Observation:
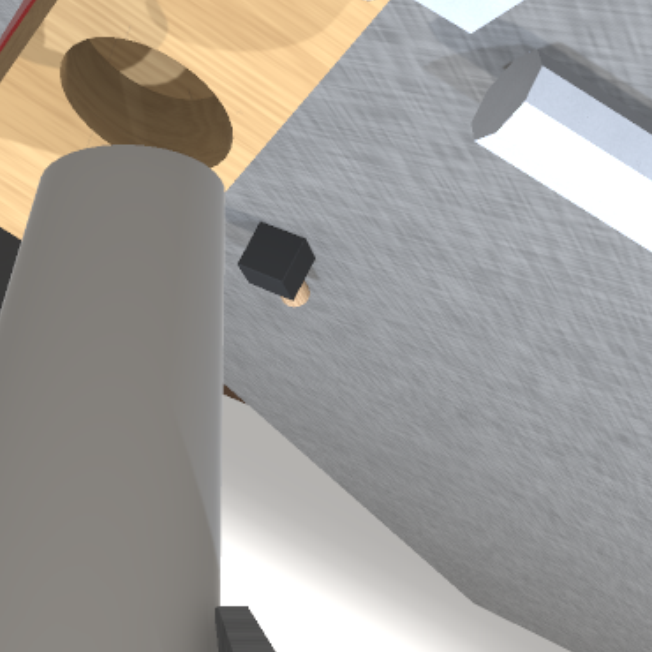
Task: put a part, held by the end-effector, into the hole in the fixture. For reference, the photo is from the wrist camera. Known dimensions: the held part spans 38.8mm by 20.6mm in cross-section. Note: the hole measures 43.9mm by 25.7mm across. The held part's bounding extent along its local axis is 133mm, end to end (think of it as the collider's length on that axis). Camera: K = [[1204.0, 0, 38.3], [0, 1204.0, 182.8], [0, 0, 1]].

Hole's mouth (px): [146, 106]
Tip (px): [131, 189]
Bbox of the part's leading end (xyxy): [41, 144, 223, 231]
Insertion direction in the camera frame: [0.14, -0.47, 0.87]
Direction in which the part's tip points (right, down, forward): [0.14, -0.47, 0.87]

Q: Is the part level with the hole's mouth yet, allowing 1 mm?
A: No
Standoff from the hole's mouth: 26.5 mm
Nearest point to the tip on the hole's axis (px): [138, 158]
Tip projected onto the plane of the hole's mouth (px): [139, 134]

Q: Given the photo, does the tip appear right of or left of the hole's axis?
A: Left

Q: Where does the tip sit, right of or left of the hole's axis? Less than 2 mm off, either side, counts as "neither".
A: neither

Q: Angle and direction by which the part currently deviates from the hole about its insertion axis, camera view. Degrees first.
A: 34° counterclockwise

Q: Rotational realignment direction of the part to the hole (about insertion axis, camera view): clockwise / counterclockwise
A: clockwise

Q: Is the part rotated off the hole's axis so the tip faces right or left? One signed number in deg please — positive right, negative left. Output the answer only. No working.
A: 0

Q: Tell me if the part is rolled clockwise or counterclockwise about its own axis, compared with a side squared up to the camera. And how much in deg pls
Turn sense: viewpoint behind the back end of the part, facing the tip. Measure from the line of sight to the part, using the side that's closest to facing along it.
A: Counterclockwise, 7°

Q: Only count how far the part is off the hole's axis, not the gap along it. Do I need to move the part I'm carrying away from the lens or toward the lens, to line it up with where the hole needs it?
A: I need to move it toward the lens.

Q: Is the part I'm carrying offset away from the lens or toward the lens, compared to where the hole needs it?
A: It's offset away from the lens.
